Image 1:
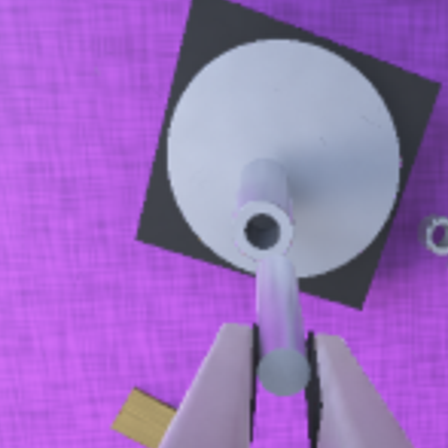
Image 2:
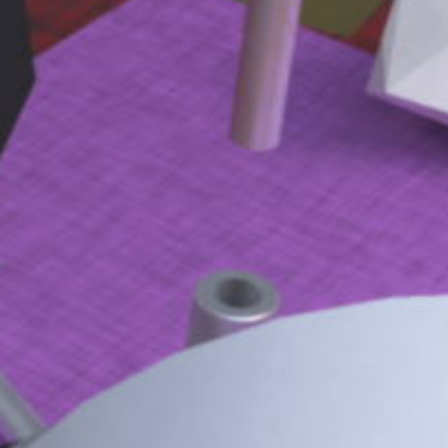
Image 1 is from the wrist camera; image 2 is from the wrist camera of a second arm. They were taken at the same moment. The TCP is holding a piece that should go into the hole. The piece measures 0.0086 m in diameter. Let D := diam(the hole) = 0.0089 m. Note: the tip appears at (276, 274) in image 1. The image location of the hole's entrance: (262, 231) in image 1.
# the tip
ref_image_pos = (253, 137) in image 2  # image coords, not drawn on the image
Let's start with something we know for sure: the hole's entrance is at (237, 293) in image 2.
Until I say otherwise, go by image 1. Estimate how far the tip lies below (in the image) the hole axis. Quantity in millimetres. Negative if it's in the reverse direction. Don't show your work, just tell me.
1.7

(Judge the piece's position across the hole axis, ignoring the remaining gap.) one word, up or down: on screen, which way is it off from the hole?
down

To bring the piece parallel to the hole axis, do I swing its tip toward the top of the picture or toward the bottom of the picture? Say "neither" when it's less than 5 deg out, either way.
neither

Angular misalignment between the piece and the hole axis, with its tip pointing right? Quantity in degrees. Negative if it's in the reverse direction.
-1
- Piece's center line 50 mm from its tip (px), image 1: (283, 361)
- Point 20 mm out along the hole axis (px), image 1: (262, 254)
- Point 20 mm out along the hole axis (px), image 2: (253, 197)
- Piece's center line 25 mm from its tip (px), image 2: (273, 6)
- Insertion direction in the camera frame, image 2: [-0.22, 0.88, 0.42]
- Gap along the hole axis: 30.0 mm
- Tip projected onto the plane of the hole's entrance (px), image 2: (229, 282)
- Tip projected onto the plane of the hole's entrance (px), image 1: (275, 238)

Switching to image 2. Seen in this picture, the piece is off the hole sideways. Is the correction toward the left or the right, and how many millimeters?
Toward the right, 1.7 mm

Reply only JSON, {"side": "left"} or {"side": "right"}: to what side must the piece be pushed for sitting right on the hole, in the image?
{"side": "right"}

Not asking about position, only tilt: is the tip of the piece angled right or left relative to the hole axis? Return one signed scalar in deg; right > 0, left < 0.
1
